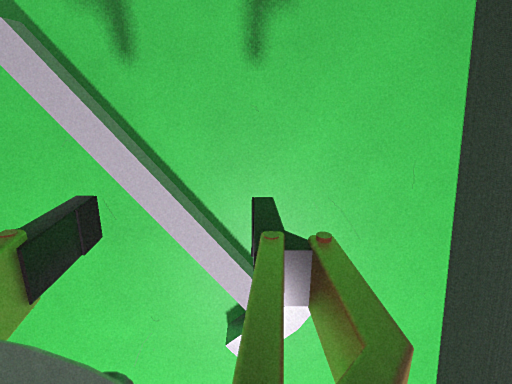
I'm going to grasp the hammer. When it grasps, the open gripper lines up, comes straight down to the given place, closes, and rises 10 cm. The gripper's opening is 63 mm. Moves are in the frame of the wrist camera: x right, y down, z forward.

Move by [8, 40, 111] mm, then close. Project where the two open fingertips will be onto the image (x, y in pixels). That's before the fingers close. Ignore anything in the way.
[179, 259] and [264, 259]

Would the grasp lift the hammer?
Yes

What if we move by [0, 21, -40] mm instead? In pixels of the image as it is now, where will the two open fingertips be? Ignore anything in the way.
[38, 297] and [249, 298]

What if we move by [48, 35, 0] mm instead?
[215, 301] and [367, 302]

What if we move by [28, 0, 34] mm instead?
[184, 211] and [306, 212]

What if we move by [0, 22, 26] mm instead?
[124, 257] and [252, 258]

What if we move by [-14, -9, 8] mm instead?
[76, 195] and [220, 196]

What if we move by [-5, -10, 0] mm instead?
[87, 193] and [238, 194]

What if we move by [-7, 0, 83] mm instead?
[147, 207] and [242, 208]

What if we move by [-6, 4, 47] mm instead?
[127, 218] and [241, 219]
